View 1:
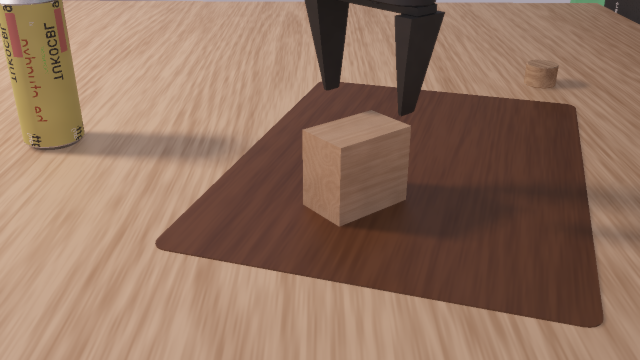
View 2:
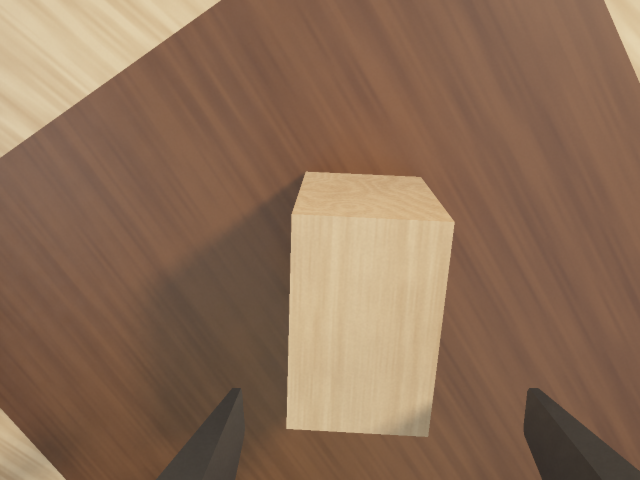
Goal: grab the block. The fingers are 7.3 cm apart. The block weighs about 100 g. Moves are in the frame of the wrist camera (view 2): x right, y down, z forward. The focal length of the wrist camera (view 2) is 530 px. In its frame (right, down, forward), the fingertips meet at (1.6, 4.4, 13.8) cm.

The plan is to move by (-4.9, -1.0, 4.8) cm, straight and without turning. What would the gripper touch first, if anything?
The block
